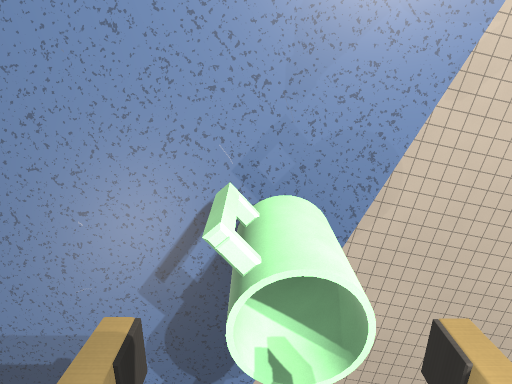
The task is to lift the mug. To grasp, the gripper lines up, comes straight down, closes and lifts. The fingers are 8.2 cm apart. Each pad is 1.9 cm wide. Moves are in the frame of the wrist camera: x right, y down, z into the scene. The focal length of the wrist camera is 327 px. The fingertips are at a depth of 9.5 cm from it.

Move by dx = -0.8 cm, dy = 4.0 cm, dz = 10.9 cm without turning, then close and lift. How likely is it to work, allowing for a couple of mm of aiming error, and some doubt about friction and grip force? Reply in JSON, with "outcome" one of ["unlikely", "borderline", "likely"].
{"outcome": "unlikely"}

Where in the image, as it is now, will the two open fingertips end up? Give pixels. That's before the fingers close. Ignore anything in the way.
(191, 327) and (322, 328)

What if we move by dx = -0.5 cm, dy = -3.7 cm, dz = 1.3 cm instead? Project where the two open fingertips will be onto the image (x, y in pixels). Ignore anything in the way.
(141, 214) and (388, 215)
